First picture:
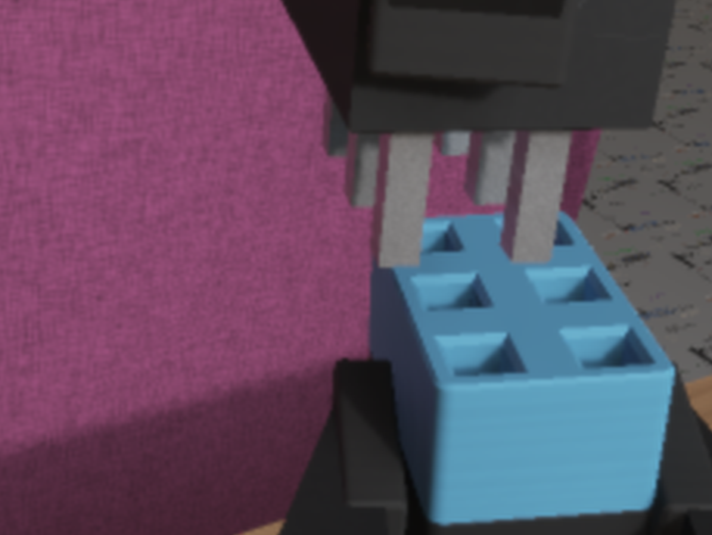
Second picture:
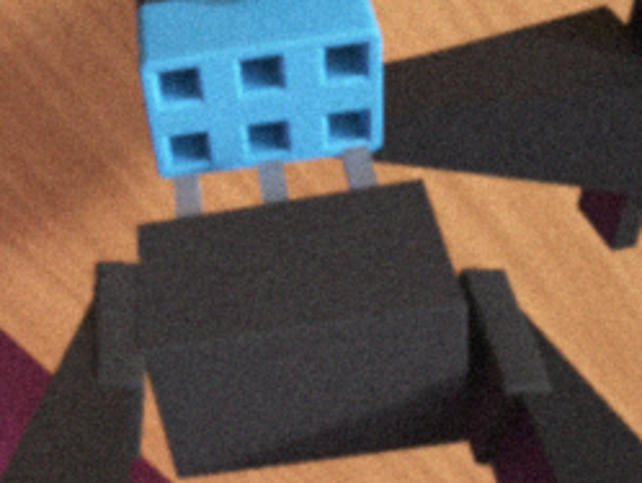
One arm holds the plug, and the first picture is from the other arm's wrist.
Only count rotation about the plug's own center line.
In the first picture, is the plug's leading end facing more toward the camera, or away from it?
away

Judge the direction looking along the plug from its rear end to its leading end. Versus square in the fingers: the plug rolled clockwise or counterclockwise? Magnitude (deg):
13° counterclockwise
